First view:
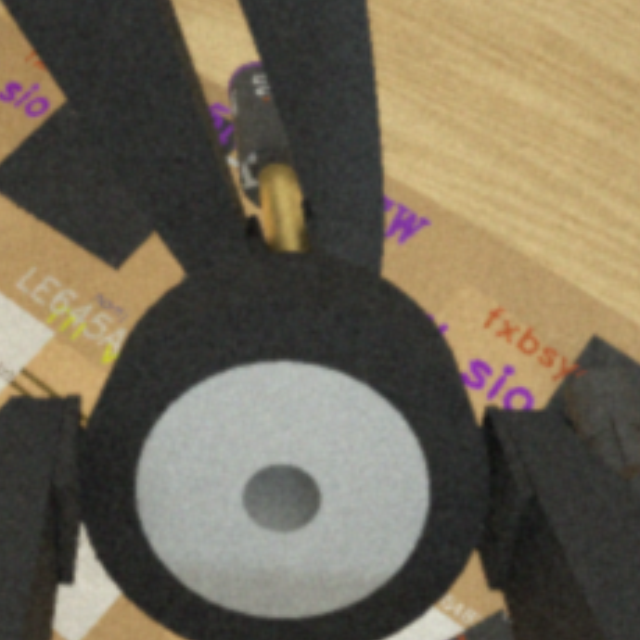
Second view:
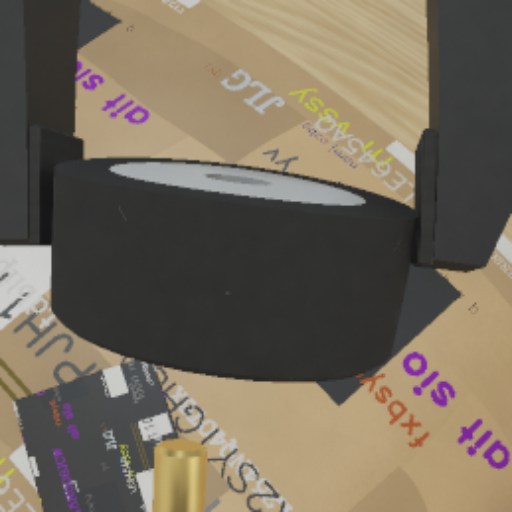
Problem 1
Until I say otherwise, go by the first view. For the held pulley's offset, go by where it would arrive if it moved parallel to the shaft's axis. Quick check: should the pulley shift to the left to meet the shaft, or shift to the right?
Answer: It should shift to the right.

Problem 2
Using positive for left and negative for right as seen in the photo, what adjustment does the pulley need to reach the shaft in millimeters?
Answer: -5 mm

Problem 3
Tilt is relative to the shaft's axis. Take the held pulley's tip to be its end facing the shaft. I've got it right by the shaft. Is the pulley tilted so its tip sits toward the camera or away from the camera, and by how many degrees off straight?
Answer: Tip away from the camera, 11.6°

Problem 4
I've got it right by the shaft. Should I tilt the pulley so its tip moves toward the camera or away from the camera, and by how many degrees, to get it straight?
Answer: Tip toward the camera, 11.6°

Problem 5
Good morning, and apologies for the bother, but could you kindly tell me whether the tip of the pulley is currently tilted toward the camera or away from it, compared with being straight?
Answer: Away

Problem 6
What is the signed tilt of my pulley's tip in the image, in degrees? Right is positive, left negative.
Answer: 4.2°
